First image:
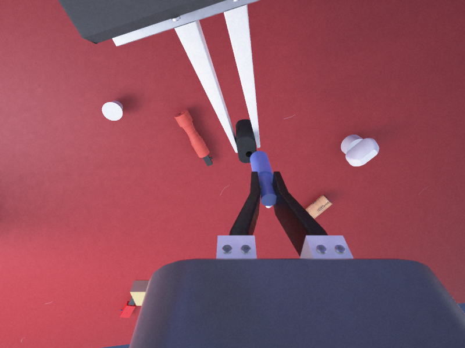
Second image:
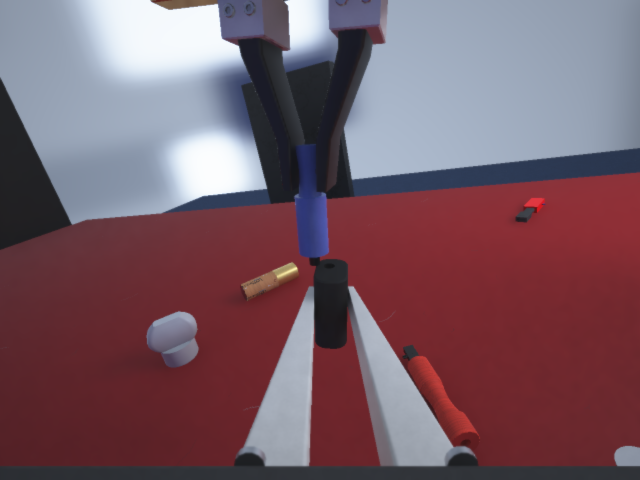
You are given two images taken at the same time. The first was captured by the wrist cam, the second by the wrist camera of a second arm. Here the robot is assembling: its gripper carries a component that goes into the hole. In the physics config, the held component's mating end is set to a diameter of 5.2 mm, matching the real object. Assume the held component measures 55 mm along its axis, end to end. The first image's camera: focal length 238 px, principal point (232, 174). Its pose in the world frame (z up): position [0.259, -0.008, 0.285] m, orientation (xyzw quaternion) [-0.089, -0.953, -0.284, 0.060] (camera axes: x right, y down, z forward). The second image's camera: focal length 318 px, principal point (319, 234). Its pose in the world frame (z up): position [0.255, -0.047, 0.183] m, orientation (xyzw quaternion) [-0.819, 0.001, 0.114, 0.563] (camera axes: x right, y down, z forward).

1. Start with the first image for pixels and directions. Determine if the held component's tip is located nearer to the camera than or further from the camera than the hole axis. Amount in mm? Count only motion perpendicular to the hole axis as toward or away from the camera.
Further, 1.3 mm

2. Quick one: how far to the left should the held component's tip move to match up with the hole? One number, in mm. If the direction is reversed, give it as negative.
6.9

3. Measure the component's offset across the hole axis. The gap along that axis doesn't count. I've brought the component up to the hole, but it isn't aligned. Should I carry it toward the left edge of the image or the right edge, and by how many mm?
The left edge, 6.9 mm

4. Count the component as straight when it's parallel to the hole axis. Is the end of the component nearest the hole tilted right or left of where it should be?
left

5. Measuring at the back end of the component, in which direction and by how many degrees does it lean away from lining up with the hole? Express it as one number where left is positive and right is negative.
-2°

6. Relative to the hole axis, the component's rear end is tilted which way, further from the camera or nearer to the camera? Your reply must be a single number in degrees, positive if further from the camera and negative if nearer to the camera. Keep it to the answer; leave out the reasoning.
1

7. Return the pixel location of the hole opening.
(249, 154)

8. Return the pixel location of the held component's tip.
(257, 154)

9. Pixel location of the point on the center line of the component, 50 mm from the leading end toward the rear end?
(267, 194)

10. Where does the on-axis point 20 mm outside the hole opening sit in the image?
(250, 167)

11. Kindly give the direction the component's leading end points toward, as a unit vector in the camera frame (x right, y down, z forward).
[-0.04, -0.58, 0.81]

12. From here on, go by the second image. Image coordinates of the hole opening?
(329, 265)

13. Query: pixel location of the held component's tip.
(314, 263)

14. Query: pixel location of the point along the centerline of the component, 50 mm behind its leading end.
(307, 157)

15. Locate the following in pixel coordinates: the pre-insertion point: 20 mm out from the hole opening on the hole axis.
(328, 226)

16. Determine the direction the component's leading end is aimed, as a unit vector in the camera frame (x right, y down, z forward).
[0.06, 0.94, 0.33]

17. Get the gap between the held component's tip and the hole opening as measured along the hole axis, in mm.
0.3 mm

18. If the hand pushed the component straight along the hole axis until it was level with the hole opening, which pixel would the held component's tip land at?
(314, 264)

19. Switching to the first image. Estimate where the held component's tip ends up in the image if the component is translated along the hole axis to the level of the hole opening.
(257, 154)
